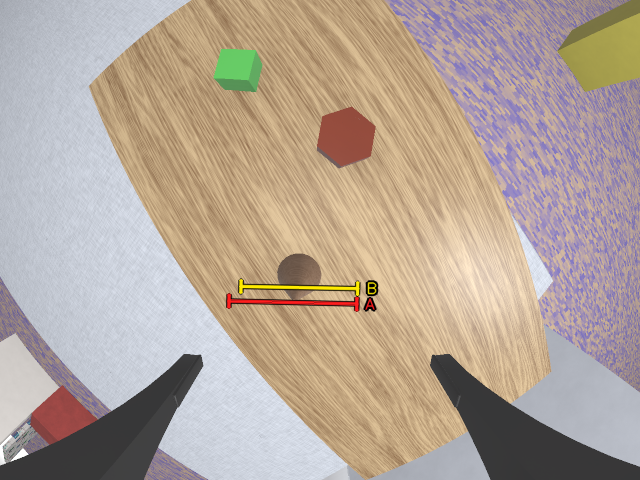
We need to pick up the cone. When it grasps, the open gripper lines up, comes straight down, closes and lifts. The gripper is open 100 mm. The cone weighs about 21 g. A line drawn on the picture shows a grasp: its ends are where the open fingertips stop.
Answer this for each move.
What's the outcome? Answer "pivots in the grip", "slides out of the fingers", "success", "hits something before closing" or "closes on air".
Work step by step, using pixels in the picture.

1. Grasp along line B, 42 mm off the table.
Open fingertips: [240, 286] and [357, 288]
Way in: clear.
The fingers overlap it by 25 mm from their tips.
Width at the pads: 16 mm
Once gripped, the pads press on it about 15° from head-on.
Weight: about 21 g
Center of mass: [298, 280], 1 mm horizontally from the middle of where it's gripped
The pads can hold that.
Answer: success
